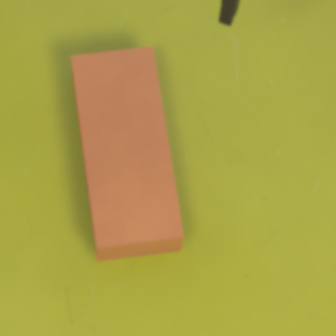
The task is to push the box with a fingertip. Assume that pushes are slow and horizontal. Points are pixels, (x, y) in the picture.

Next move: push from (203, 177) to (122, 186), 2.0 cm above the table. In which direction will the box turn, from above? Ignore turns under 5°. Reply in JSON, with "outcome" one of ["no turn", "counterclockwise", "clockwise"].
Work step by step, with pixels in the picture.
In the picture, it goes mostly left.
The center of mass is at (125, 152).
The push's line passes below the center of mass.
Pushing left, below the center of mass, turns it clockwise.
Answer: {"outcome": "clockwise"}
